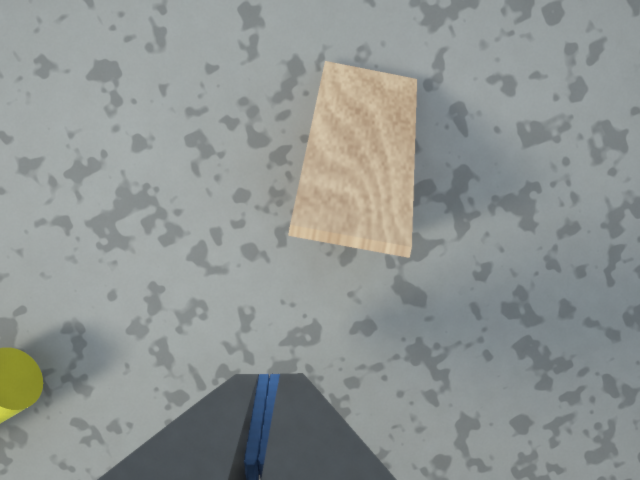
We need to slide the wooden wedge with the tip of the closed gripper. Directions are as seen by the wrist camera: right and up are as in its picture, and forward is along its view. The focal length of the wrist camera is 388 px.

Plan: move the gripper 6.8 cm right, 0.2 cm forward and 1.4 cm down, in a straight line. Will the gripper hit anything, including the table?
No

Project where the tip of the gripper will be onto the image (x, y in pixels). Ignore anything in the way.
(578, 441)

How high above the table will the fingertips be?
2.0 cm
